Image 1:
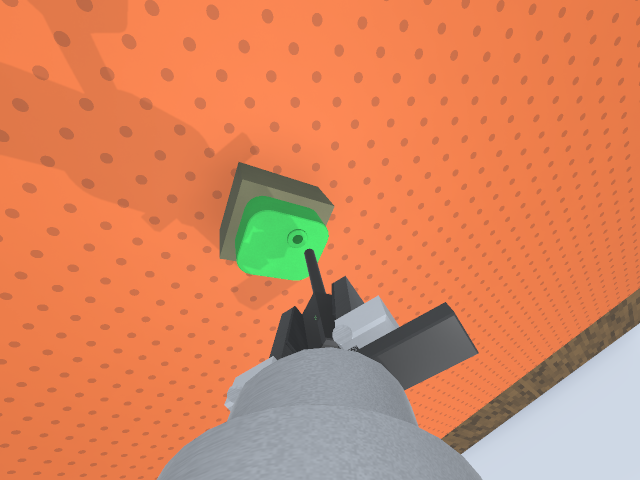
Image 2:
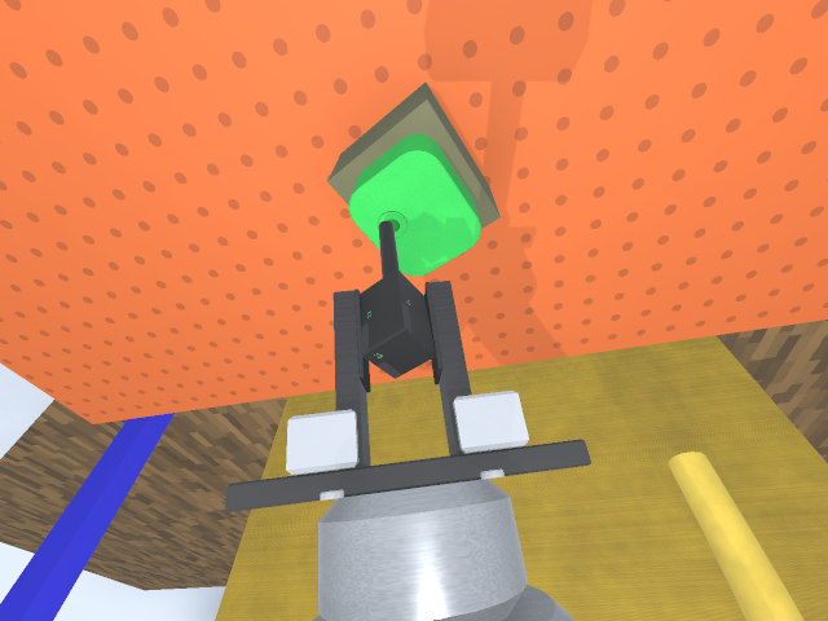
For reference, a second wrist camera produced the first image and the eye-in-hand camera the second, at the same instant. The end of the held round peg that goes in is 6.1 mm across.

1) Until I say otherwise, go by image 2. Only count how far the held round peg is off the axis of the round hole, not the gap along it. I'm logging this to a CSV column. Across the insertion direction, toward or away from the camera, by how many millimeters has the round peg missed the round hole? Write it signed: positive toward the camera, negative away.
4.9

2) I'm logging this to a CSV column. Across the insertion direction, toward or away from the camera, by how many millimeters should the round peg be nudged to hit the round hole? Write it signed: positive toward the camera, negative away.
-4.9

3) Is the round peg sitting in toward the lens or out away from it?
in

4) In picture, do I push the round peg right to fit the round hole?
Yes

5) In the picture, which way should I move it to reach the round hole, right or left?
right

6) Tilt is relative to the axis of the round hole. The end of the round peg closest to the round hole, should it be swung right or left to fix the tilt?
It should be swung right.
